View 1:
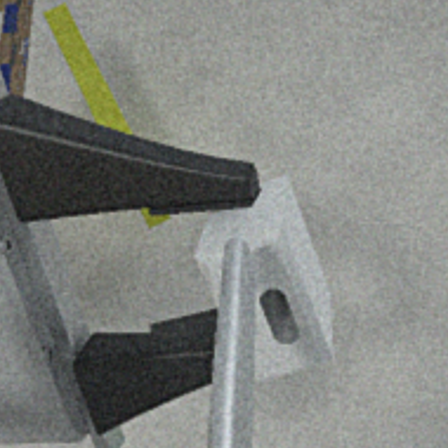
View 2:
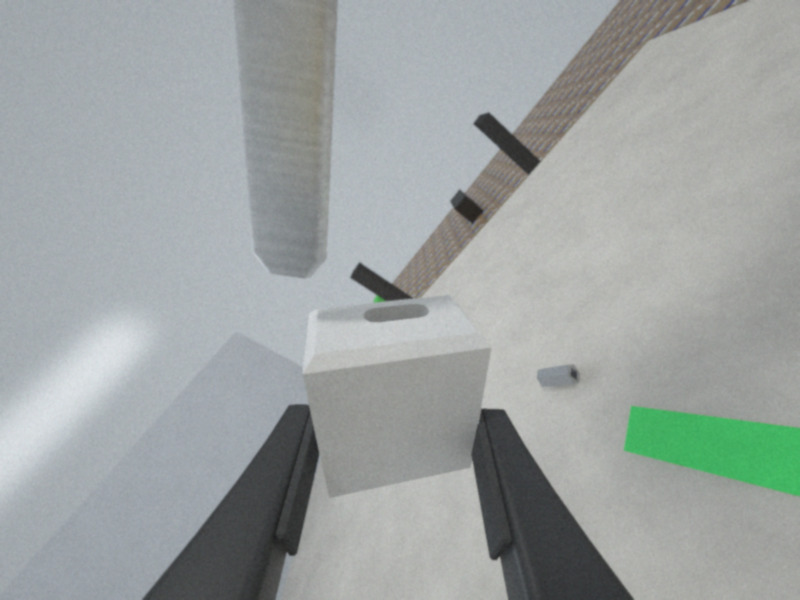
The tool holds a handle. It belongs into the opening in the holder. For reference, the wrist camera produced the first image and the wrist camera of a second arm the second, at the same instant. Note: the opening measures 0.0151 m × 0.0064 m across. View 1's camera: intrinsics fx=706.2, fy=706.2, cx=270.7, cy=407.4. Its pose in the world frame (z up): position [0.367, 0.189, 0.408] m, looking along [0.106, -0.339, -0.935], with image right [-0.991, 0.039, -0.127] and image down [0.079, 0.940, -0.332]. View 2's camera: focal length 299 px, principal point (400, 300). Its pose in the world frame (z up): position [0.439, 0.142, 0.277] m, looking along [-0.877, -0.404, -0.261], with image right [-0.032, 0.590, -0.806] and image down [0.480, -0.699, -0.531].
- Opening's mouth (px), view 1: (279, 317)
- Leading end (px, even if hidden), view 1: (241, 257)
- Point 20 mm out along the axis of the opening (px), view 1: (276, 359)
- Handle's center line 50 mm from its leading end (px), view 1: (231, 425)
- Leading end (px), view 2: (290, 273)
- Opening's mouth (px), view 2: (396, 312)
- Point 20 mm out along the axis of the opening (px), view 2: (395, 224)
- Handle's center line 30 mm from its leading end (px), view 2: (287, 88)
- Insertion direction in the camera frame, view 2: [0.01, 0.88, 0.48]
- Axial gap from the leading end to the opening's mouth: 11.9 mm
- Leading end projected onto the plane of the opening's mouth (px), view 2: (300, 324)
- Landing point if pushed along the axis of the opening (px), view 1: (245, 236)
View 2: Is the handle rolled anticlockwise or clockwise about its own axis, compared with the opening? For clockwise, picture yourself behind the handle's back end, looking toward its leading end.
Clockwise
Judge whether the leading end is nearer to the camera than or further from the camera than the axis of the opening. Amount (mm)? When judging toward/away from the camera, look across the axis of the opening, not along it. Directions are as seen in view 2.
Nearer, 0.4 mm
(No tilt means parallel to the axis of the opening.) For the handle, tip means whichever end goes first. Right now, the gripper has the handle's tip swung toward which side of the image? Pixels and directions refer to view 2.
Left
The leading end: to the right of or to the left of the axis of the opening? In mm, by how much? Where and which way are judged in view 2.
Left, 21.0 mm
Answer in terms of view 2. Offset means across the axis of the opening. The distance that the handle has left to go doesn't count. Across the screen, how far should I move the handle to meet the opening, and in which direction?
21.0 mm to the right
